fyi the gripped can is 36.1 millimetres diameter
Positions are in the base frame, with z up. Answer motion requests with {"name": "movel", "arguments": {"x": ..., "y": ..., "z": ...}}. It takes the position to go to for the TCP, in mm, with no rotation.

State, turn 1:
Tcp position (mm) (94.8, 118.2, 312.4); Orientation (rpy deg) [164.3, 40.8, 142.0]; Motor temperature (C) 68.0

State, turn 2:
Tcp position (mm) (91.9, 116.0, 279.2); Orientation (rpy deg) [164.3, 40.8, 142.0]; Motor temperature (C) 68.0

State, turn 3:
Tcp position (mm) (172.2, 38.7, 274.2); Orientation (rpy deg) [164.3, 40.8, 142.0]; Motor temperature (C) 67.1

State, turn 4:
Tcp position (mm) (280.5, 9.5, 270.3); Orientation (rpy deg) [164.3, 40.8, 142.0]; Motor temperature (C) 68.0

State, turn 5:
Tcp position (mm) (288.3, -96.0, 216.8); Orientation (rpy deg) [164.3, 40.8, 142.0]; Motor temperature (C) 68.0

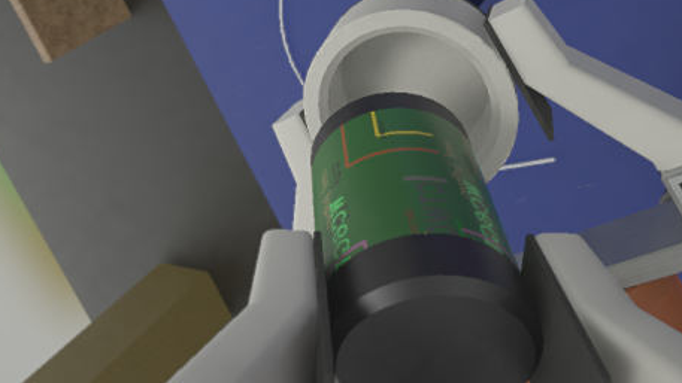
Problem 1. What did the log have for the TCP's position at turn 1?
(94.8, 118.2, 312.4)
